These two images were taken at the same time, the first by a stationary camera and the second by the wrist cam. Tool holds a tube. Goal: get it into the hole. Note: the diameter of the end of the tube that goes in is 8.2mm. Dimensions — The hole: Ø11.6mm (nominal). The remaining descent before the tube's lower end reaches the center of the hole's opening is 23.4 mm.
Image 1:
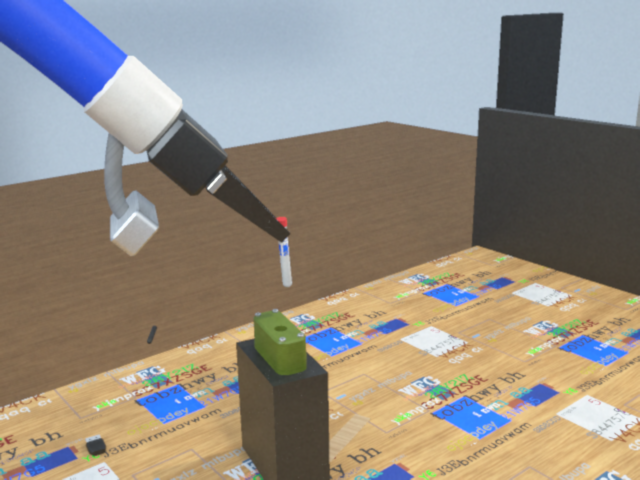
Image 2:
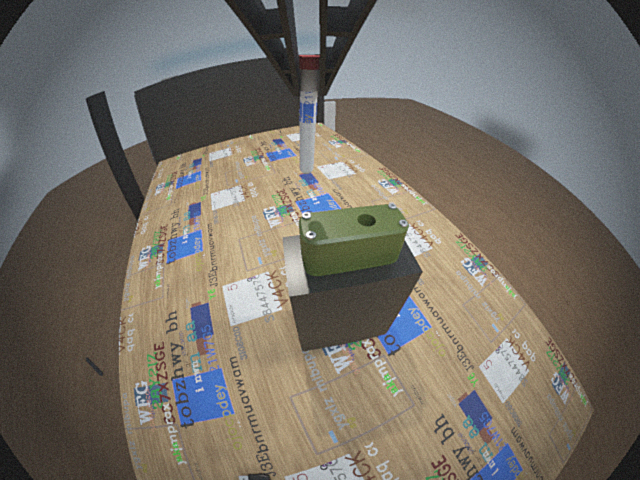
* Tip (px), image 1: (287, 286)
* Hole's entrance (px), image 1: (280, 328)
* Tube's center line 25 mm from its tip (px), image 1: (285, 262)
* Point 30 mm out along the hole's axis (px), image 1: (279, 297)
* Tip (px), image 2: (306, 172)
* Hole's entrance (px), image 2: (366, 220)
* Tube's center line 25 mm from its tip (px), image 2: (307, 134)
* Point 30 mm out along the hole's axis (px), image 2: (373, 177)
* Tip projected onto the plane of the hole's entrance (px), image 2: (307, 204)
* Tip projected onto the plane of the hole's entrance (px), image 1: (288, 310)

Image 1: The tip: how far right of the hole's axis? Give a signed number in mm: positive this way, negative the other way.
+7.6

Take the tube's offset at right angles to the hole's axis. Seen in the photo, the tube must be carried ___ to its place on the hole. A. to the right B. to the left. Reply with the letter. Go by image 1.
B

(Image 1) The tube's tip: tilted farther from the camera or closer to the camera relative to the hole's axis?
Farther

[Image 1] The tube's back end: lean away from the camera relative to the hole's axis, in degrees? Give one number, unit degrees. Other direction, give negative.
-4

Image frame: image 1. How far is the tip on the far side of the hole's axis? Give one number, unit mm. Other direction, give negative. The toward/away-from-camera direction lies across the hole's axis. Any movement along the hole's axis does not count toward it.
+38.5
